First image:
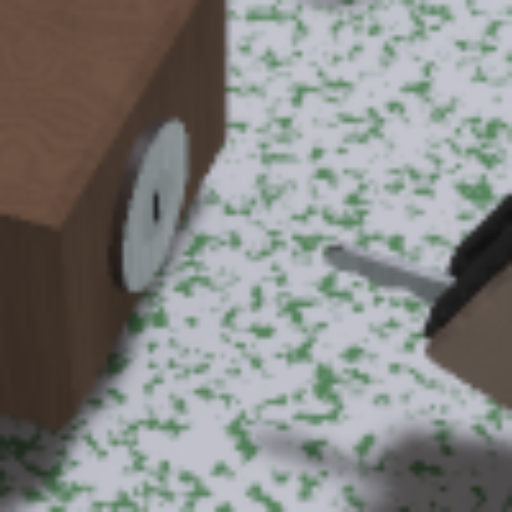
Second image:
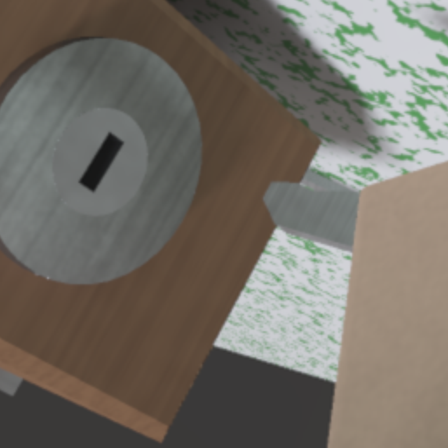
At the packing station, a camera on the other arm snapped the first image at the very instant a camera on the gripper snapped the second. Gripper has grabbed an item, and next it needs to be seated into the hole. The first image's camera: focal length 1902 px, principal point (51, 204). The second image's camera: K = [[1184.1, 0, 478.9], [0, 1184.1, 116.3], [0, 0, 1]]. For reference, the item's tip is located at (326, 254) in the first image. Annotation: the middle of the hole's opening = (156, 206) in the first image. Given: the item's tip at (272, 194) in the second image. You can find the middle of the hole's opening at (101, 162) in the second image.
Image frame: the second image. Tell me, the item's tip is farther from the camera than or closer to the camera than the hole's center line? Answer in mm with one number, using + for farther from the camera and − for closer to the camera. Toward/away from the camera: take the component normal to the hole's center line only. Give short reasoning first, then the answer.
The second image: tip at (272, 194), hole at (101, 162)
The first image: tip at (326, 254), hole at (156, 206)
Let g be the gap along the axis, d the offset away from the second image's camera, and s the offset downward in the second image
s ≈ -0.7 mm
In the second image it looks 16.0 mm out along the axis: 0.57 g + 0.82 d = 16.0
In the first image it looks 26.5 mm out along the axis: 0.96 g - 0.12 d - 0.25 s = 26.5
Solving: g = 27.5 mm, d = 0.4 mm
Answer: 0.4
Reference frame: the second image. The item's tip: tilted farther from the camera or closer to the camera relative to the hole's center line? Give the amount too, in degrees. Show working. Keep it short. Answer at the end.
If it were straight, the item would be seen about 43° from end-on
It's seen about 48° from end-on
Its back end leans 48 - 43 = 5° farther from the camera, so its tip points closer to the camera
Answer: 5 degrees closer
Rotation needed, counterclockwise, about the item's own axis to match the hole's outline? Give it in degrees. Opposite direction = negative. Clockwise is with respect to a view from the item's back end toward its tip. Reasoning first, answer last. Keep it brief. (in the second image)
Across its tip, its midline runs from (268, 202) to (276, 186)
Matched to the hole, that would run from (268, 202) to (276, 186)
So it's rolled about 0°
Answer: 0
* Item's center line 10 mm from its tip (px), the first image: (388, 274)
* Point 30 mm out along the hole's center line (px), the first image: (343, 253)
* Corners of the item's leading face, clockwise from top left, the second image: (271, 182), (281, 191), (273, 207), (262, 198)
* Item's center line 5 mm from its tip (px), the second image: (310, 205)
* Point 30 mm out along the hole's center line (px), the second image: (284, 204)
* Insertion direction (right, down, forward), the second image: [-0.78, -0.11, 0.62]
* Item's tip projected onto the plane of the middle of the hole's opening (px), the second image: (106, 157)
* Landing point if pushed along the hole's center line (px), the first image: (156, 211)
